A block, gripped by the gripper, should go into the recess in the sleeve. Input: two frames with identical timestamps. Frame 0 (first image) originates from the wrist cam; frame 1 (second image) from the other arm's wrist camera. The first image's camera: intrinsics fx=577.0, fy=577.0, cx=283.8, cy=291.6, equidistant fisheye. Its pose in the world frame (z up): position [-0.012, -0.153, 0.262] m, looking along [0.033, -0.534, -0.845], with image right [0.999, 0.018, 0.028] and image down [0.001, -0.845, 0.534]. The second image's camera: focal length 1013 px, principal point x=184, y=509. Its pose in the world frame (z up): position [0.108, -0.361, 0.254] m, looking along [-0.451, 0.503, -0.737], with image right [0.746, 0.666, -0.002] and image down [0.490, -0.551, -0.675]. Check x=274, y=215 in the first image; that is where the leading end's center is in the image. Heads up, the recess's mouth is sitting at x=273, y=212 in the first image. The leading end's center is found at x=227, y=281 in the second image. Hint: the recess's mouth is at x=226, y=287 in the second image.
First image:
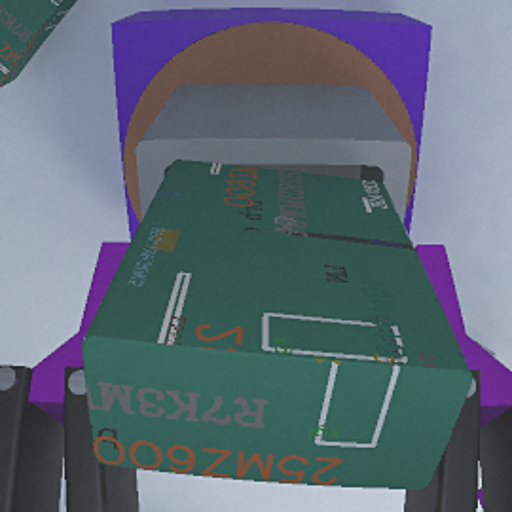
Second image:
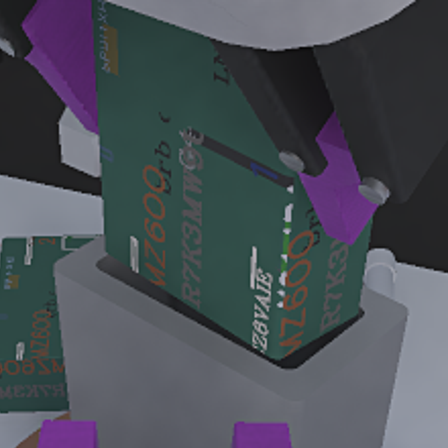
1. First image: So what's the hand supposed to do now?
Twist the block 6.1 degrees counterclockwise, as seen from its back end. Then push it straight in.

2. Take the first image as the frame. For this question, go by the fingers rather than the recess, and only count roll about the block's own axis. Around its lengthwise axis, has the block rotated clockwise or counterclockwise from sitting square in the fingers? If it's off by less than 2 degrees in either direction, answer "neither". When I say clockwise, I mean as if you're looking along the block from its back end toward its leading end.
Clockwise
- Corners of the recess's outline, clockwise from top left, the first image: x=162, y=164, x=384, y=166, x=375, y=258, x=170, y=258
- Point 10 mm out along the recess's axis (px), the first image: x=274, y=229
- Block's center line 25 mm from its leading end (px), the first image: x=273, y=259
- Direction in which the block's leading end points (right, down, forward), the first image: [-0.01, -0.51, 0.86]
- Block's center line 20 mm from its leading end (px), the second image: x=230, y=197
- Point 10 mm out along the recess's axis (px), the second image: x=227, y=248
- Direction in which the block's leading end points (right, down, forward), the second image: [-0.01, 0.70, 0.71]
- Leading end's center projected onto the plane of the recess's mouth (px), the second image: x=226, y=287
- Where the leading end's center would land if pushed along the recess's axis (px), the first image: x=274, y=212
